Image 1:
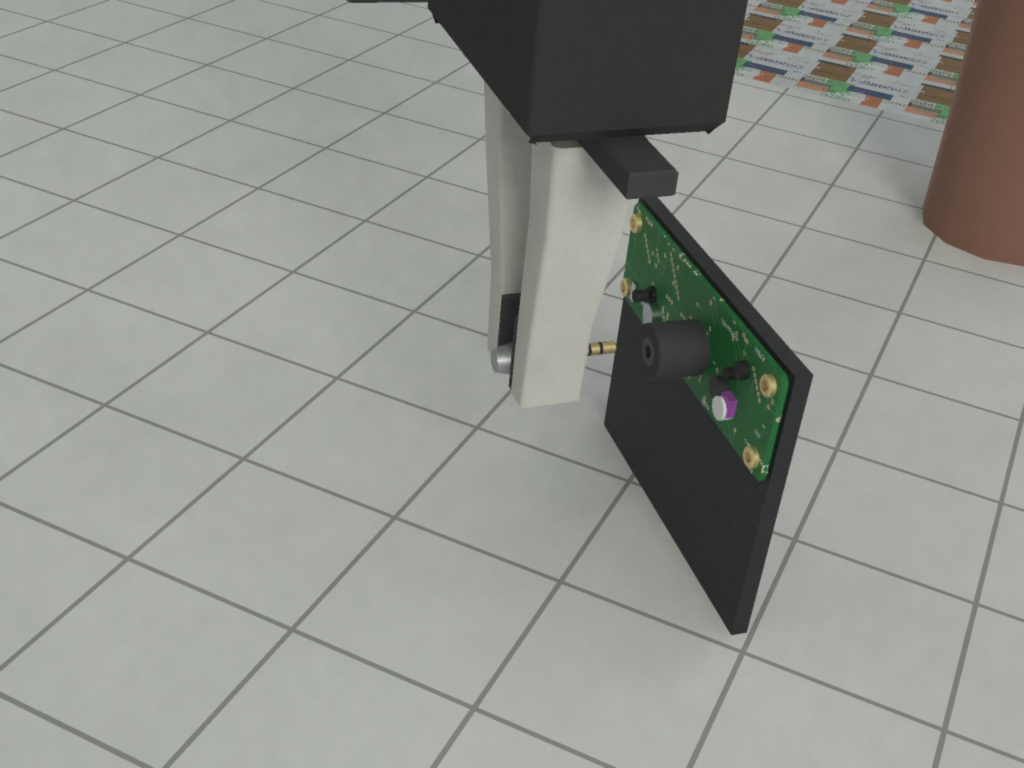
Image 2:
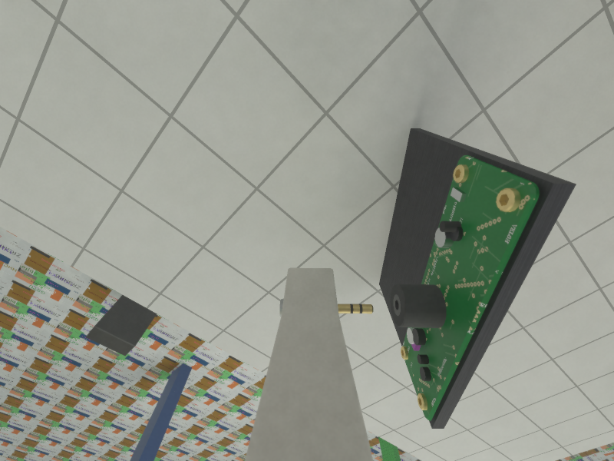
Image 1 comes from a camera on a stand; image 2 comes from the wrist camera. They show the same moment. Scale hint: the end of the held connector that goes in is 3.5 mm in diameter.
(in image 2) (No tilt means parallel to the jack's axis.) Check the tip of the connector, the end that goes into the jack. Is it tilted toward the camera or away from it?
Toward the camera
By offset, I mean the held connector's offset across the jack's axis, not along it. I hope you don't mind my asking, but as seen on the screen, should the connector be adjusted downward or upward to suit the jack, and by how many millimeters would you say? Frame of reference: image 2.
Upward, 1.6 mm
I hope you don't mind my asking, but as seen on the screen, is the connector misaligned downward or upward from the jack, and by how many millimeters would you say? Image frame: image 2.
Downward, 1.6 mm
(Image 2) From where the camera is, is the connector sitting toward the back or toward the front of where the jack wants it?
front
